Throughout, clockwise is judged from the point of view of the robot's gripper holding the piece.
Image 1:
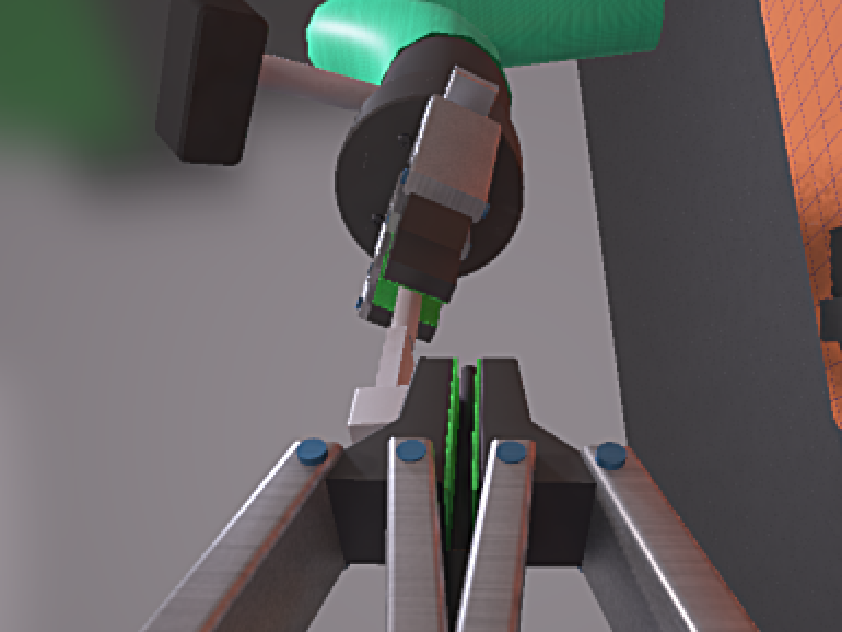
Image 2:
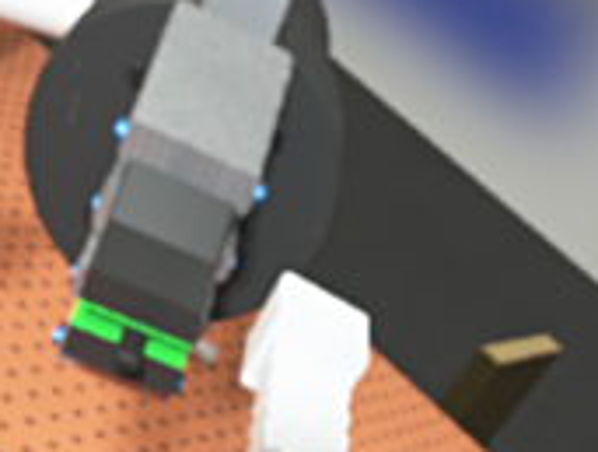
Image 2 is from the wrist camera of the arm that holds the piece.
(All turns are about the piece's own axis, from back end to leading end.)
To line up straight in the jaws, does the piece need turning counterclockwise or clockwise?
Counterclockwise
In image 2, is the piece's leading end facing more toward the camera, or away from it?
Away
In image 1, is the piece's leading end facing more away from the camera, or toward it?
Toward
